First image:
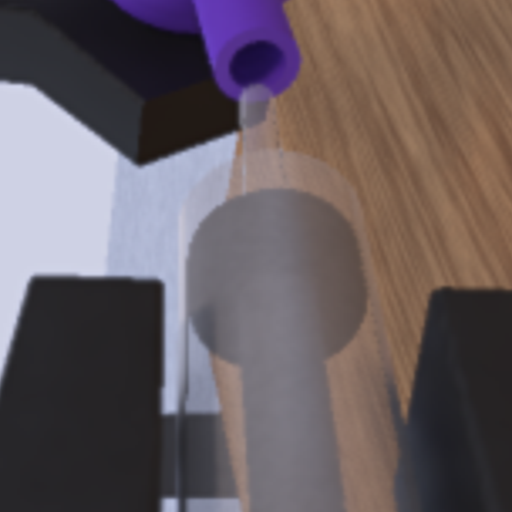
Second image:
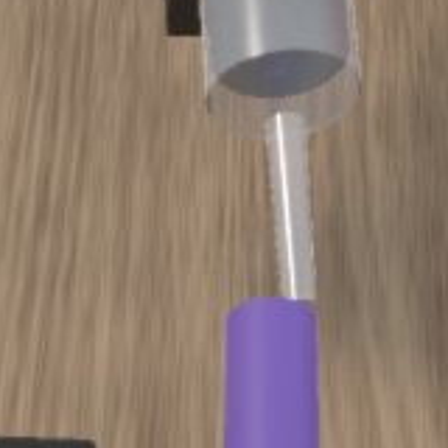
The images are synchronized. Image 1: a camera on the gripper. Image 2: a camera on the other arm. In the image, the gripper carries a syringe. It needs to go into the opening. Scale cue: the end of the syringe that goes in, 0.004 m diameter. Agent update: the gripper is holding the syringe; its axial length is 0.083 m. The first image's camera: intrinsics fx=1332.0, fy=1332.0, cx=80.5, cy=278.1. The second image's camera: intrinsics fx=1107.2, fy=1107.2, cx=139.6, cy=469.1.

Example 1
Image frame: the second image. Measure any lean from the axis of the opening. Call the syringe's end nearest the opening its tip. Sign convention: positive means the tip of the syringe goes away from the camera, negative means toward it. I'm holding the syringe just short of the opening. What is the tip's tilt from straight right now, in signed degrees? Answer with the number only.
8
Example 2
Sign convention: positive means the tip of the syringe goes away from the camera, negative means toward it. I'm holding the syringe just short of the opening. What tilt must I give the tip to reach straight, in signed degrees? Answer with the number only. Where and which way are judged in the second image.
-8
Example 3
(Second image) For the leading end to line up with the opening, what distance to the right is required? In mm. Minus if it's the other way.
-3
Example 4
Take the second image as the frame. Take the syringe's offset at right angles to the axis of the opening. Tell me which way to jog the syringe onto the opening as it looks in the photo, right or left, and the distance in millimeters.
Left, 3 millimeters
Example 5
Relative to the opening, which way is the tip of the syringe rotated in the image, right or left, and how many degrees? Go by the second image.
Right, 3 degrees
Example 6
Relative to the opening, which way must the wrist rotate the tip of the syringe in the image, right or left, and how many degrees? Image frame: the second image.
Left, 3 degrees
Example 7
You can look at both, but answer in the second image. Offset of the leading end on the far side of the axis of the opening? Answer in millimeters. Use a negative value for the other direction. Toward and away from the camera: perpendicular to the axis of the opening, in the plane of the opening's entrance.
0
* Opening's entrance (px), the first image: (257, 65)
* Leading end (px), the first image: (257, 99)
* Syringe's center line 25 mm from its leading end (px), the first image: (271, 245)
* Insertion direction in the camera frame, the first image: [-0.07, -0.66, 0.75]
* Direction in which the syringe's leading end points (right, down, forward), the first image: [0.06, -0.59, 0.80]
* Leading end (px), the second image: (299, 305)
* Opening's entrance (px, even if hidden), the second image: (271, 321)
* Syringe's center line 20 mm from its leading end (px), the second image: (284, 120)
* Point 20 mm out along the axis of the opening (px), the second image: (269, 150)
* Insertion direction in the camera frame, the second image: [-0.04, 0.92, -0.39]
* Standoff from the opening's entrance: 2 mm
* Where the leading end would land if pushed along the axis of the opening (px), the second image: (299, 322)
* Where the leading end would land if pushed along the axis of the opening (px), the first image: (254, 89)
